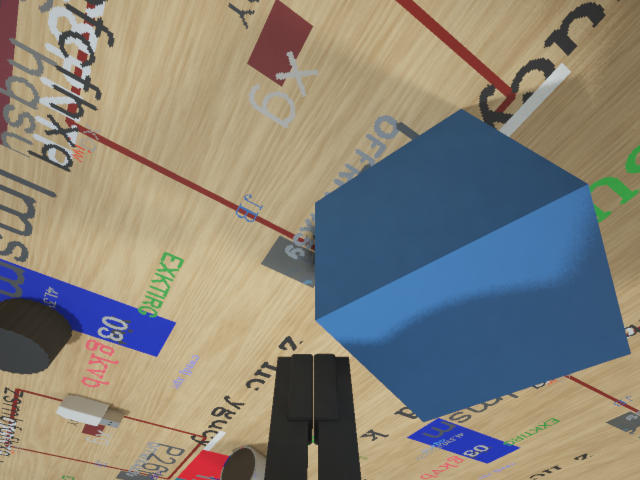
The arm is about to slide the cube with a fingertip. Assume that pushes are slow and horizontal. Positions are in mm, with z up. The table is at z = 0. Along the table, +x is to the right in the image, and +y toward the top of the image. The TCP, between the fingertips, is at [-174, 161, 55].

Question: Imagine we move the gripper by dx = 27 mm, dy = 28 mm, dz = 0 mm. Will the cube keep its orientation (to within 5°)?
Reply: No.
